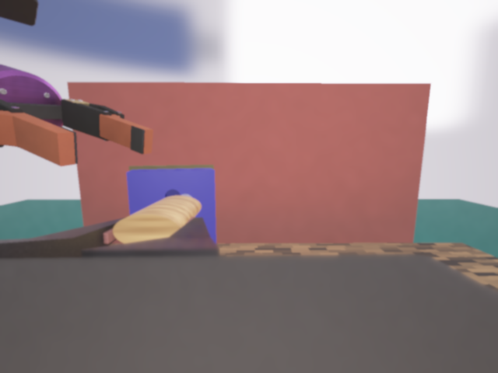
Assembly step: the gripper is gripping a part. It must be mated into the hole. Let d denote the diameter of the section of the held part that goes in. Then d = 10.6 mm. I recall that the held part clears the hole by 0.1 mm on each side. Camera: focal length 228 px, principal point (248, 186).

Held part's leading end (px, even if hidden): (185, 201)
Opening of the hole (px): (172, 196)
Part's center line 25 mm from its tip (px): (174, 210)
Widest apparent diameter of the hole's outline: 15 px
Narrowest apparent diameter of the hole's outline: 14 px
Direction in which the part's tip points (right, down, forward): [-0.02, -0.13, 0.99]
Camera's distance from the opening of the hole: 17.9 cm
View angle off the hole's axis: 11°
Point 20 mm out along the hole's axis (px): (172, 202)
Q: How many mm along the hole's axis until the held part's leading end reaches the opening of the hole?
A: Hard to tell from nearly end-on: about 10 to 28 mm. A look from the side would help.
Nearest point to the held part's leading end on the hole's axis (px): (171, 203)
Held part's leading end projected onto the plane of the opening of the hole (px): (184, 195)
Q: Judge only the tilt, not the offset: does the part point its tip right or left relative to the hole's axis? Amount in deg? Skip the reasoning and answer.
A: Right, 16°
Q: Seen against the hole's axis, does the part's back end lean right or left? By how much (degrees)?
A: Left, 16°
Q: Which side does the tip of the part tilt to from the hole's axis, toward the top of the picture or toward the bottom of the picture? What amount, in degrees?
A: Down, 2°
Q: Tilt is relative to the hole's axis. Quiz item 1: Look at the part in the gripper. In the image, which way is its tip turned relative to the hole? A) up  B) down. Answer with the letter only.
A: B
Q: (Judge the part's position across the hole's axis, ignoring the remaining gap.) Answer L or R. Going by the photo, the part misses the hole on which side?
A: R
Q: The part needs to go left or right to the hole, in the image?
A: Left
